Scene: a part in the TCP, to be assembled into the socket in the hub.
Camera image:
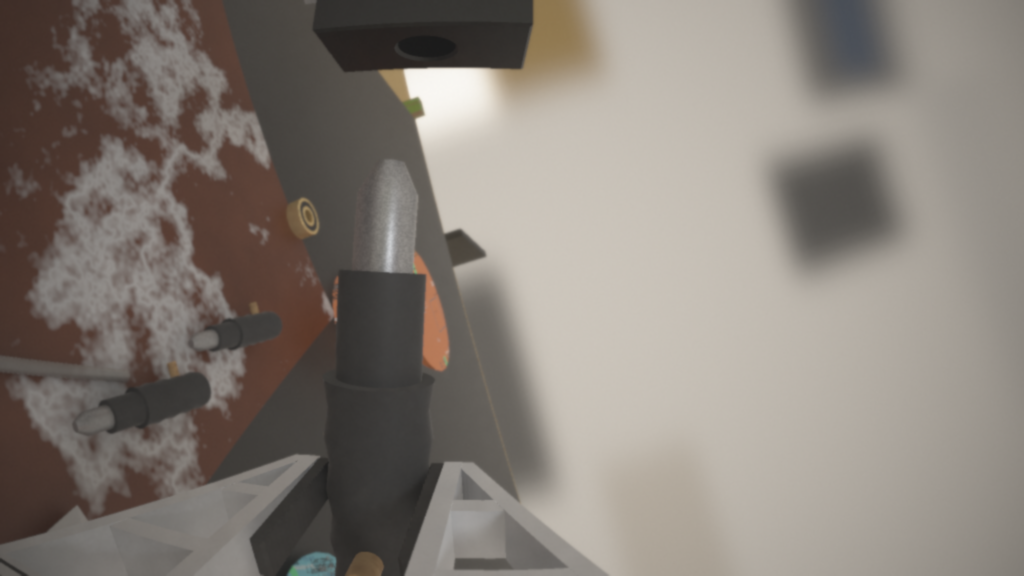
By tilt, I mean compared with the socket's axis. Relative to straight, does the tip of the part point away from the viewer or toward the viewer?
away

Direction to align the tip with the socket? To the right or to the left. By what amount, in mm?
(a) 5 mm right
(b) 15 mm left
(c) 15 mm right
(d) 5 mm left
a

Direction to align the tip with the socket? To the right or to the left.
right

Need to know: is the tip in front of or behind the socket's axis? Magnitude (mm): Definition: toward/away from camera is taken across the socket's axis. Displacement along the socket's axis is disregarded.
in front, 2 mm

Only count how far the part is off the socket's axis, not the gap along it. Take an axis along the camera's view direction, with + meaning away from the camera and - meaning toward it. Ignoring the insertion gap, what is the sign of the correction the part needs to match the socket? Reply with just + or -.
+

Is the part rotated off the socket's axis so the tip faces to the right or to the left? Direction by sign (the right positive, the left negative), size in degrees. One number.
3

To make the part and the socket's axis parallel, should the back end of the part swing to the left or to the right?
right
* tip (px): [390, 162]
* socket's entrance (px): [426, 49]
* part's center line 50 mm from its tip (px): [379, 488]
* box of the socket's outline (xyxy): [397, 37, 455, 60]
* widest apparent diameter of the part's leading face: 28 px
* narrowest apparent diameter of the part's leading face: 6 px
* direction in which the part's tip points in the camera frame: [0.06, -1.00, -0.03]
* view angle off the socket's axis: 65°
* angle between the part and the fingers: 87°
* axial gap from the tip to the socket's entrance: 19 mm
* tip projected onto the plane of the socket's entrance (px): [397, 43]
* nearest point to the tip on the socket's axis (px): [421, 165]
